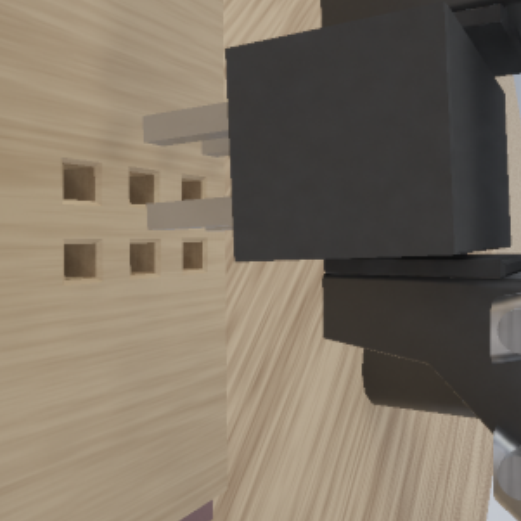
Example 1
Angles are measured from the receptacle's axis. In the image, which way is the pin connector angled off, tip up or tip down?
Tip down

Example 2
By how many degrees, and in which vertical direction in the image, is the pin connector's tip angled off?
2° down

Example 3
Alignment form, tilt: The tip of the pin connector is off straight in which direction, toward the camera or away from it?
The tip is off straight by 3° toward the camera.

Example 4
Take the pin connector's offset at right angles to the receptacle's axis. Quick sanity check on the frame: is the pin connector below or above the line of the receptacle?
Above

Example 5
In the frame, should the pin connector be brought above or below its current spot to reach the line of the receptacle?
Below

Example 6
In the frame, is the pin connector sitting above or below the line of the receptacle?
Above
